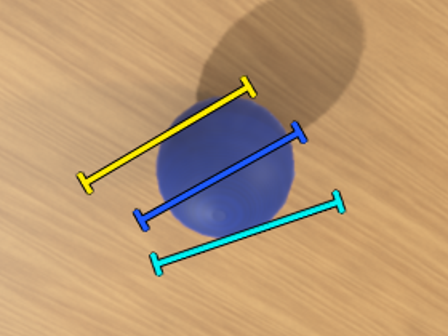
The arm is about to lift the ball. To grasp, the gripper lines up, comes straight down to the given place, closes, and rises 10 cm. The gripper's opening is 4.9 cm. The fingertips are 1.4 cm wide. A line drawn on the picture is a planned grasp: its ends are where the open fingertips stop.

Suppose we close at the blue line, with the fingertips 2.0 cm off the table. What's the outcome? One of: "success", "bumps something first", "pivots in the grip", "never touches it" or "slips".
success
